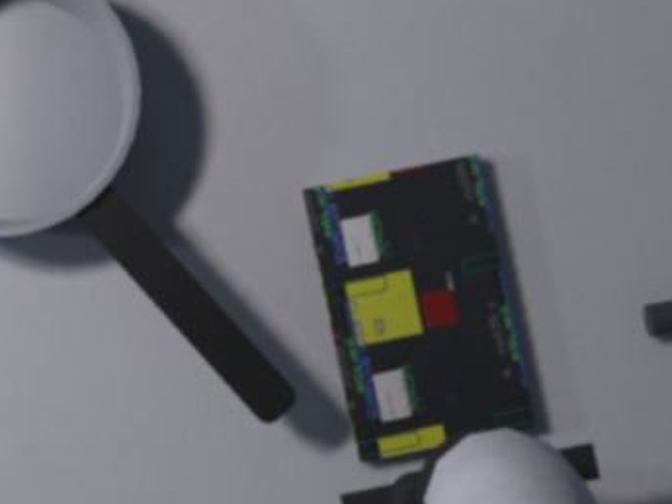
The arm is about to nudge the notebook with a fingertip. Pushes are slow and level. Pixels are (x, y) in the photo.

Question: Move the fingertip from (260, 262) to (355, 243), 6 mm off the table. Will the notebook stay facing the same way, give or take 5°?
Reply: No.

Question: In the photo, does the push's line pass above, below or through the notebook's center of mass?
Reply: Above it

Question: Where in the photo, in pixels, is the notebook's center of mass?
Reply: (417, 307)

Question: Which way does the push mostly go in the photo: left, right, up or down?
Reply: right
